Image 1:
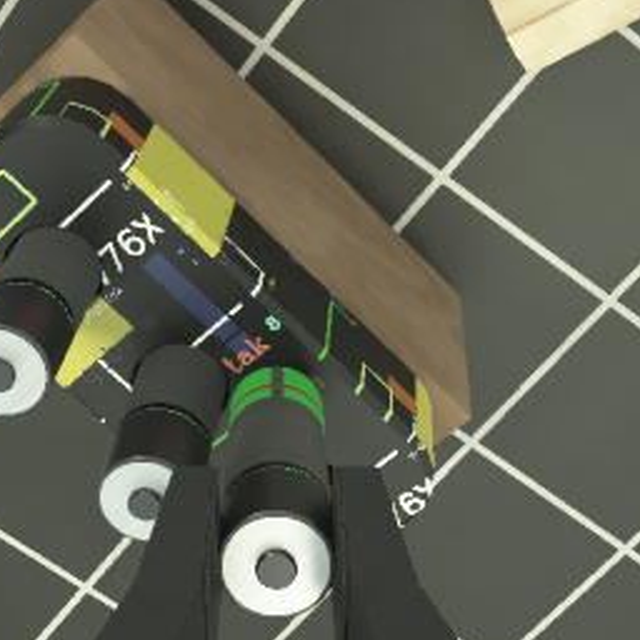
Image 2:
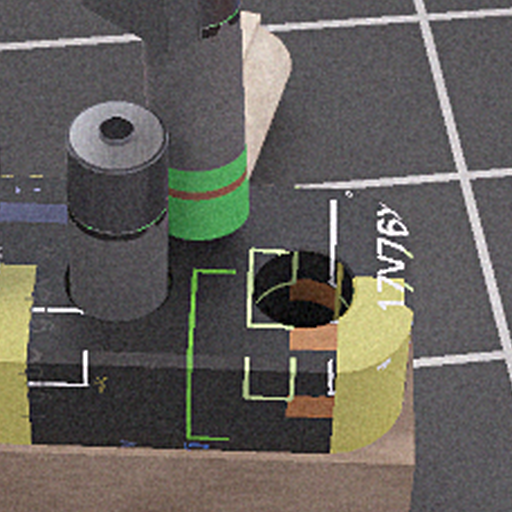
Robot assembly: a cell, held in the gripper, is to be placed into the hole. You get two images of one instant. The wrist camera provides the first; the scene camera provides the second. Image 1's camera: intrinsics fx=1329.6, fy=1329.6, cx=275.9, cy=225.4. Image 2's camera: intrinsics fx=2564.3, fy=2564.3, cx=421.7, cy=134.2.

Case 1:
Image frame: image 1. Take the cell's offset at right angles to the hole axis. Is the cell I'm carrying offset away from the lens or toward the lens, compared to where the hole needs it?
It's offset toward the lens.

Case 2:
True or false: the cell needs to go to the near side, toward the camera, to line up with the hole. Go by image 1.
False

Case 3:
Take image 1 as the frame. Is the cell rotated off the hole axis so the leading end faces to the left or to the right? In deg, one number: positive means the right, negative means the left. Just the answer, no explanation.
-3.7

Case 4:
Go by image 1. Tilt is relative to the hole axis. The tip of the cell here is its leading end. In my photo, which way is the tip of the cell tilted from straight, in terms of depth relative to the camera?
Away from the camera

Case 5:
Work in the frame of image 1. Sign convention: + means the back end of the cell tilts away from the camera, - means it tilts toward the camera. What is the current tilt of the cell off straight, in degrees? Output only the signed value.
-10.2

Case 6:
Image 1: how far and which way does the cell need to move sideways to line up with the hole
6 mm right
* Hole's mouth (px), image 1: [299, 495]
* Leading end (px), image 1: [276, 409]
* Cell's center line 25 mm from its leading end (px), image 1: [276, 477]
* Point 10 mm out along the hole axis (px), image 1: [295, 532]
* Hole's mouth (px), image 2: [303, 286]
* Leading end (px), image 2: [201, 212]
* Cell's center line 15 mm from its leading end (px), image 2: [196, 131]
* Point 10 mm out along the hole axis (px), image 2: [306, 242]
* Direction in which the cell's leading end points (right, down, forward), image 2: [-0.01, 0.81, 0.58]
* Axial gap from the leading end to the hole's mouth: 4 mm
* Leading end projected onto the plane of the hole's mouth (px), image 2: [200, 229]
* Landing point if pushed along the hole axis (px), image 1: [278, 396]

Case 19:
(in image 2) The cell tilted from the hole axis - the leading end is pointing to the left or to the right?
Right
